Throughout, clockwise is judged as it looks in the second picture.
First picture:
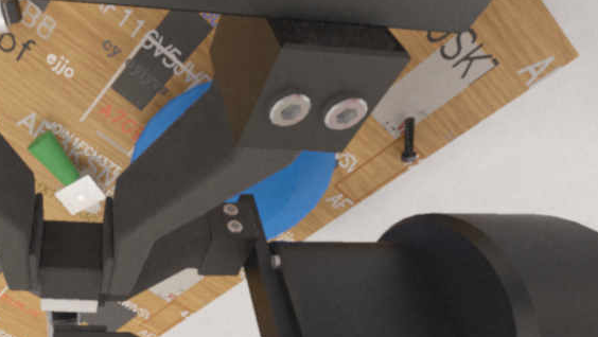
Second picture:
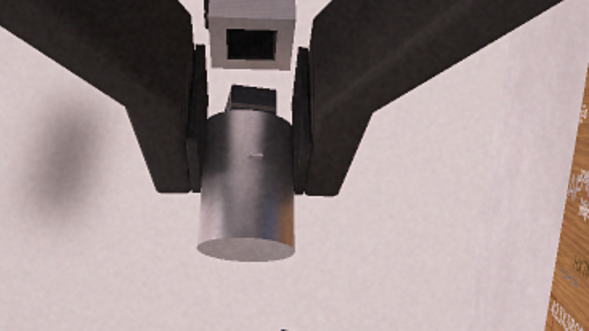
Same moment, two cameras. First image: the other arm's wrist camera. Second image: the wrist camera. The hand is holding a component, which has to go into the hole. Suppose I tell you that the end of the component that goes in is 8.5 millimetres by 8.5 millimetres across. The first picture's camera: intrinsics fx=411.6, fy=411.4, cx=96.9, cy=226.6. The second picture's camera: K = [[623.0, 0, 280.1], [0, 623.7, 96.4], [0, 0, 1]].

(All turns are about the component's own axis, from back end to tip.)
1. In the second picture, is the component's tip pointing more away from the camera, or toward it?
Away
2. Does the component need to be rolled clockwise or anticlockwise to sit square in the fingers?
Anticlockwise
